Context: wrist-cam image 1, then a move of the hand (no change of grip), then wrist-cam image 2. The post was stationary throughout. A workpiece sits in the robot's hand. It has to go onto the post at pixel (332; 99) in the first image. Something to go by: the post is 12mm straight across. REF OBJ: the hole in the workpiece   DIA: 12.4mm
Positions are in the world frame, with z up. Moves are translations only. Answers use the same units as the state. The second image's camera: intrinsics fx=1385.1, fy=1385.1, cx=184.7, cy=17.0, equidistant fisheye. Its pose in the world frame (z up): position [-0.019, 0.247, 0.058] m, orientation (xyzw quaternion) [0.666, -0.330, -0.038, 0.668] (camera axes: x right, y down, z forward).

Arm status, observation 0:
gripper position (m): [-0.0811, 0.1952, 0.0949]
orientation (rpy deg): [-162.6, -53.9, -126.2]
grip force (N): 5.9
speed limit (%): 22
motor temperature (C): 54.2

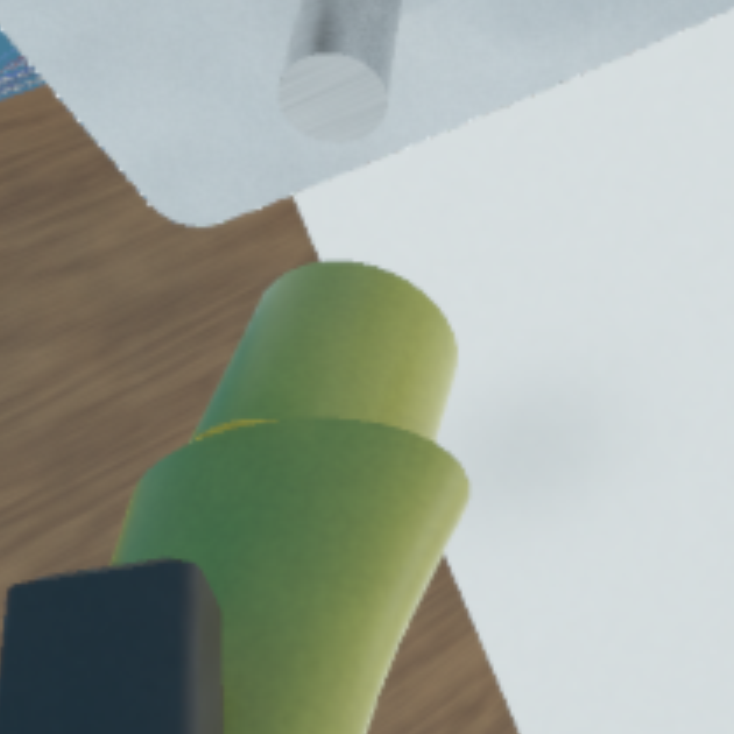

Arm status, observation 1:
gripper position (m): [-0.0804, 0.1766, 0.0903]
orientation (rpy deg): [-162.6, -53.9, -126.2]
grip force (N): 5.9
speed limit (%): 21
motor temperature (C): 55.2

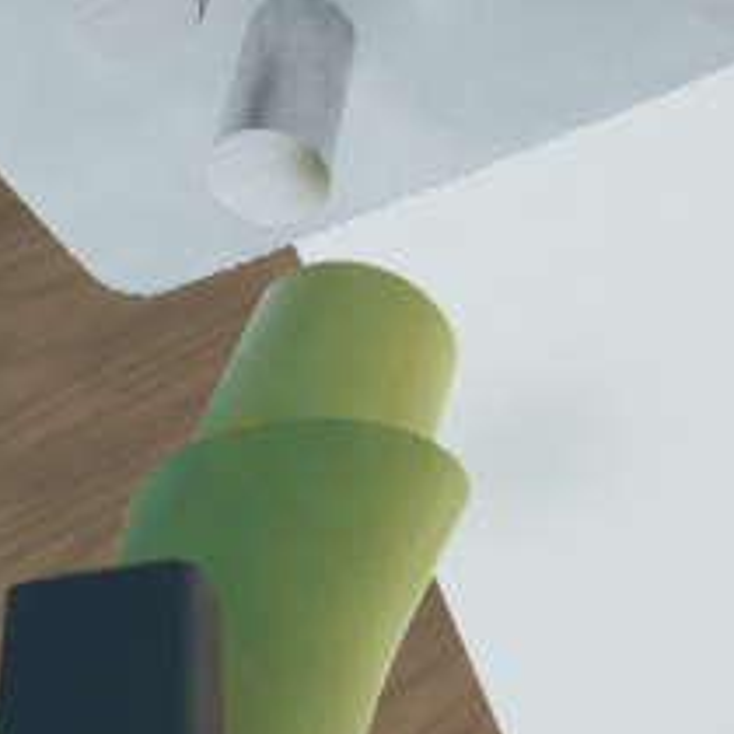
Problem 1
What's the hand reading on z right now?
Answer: 0.0903 m
